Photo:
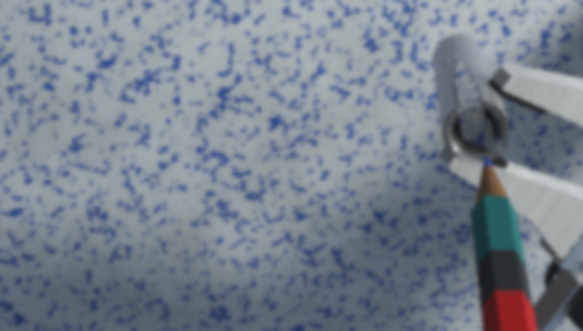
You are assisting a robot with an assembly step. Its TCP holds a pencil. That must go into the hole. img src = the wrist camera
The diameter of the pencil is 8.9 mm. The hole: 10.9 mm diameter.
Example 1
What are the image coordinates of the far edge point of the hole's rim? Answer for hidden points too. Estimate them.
(481, 154)
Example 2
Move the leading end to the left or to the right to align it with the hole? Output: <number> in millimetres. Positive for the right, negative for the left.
-0.8
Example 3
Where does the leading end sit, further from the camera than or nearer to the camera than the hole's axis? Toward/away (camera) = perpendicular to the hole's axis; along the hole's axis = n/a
nearer
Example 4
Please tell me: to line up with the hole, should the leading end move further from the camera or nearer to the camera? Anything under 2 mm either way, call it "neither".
neither
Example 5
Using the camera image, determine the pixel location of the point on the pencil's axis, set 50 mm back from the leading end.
(507, 316)
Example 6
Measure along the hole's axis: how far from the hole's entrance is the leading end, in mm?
21.4 mm
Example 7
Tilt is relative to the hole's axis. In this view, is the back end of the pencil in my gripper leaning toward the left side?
Yes
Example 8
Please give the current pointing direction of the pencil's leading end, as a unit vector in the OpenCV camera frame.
[-0.01, -0.63, 0.77]
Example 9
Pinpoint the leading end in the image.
(486, 158)
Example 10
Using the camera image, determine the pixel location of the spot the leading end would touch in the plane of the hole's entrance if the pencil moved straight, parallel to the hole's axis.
(478, 126)
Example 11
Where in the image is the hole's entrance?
(476, 132)
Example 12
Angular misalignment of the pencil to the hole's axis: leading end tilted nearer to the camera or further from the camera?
nearer
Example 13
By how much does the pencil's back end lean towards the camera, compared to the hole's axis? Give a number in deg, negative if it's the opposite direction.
-11
